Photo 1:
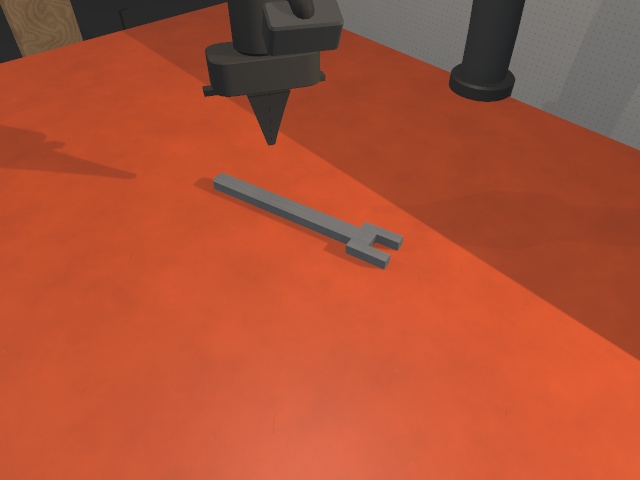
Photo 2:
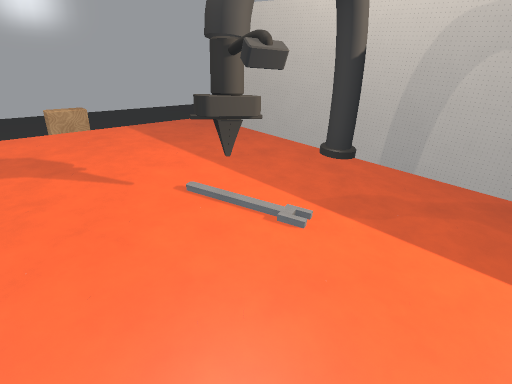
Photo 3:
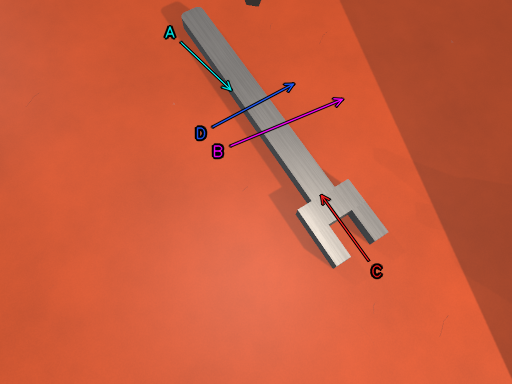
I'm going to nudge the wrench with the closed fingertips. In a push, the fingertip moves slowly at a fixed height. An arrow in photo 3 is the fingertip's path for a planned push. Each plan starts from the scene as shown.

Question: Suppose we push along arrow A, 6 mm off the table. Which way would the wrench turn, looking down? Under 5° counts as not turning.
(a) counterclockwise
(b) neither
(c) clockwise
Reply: b

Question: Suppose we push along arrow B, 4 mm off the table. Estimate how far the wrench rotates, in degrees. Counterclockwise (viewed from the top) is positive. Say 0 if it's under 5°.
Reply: -35

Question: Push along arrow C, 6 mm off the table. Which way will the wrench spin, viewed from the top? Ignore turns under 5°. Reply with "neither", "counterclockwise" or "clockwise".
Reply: neither
